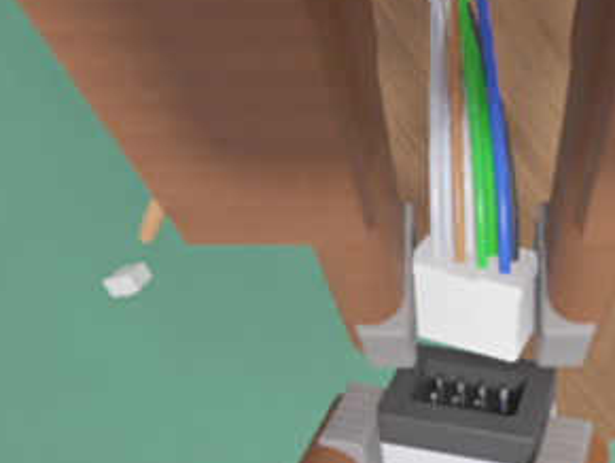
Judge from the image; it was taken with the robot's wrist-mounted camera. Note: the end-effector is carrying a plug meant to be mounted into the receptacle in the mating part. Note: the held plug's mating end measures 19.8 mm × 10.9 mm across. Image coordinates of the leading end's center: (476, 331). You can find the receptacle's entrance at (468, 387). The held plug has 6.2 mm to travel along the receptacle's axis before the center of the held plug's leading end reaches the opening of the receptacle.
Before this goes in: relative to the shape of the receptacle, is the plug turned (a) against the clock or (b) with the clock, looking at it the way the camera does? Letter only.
b
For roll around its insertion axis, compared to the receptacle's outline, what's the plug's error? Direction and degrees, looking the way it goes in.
Clockwise 8°
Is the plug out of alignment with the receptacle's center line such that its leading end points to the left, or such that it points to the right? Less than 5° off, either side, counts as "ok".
ok
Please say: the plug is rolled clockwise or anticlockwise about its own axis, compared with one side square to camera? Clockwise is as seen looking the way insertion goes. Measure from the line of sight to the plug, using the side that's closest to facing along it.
Clockwise
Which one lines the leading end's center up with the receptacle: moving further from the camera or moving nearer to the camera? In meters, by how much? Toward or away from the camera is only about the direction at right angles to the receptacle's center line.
Nearer, 0.0087 m
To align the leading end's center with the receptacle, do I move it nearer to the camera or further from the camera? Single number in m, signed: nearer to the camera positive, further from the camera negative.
0.0087
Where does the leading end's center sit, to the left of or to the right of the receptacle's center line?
Right
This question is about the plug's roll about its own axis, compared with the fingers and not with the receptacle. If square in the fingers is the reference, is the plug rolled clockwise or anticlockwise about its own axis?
Clockwise
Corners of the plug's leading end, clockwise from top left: (440, 303), (534, 327), (514, 362), (416, 336)
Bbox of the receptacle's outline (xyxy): [406, 359, 528, 417]
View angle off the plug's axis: 50°
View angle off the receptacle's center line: 47°
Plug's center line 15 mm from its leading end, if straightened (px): (474, 265)
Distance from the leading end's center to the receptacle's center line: 0.0089 m
